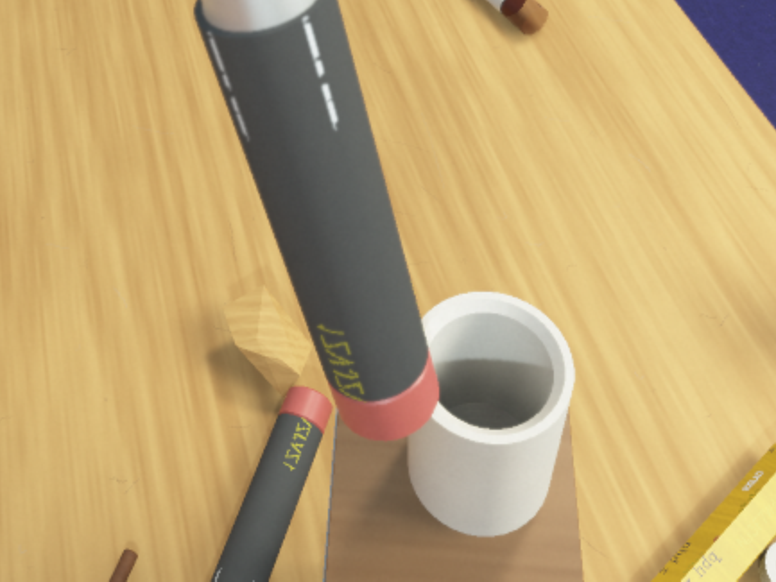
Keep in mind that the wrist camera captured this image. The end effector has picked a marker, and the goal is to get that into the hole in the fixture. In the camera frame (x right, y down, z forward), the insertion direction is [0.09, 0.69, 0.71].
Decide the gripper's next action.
Tilt the marker's tail end 10.2° to the right and 7.9° toward the viewer, pivoting on its bottom. Move the marker 17.8 mm to the right and 12.3 mm away from the viewer. Then slide it straight in.
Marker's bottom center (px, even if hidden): [388, 397]
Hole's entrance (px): [489, 363]
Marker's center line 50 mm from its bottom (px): [325, 198]
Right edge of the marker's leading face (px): [434, 397]
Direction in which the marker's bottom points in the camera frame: [0.25, 0.78, 0.57]
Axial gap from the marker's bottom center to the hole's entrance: 7.9 mm
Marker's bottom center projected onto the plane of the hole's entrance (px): [388, 417]
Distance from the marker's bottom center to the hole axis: 21.6 mm
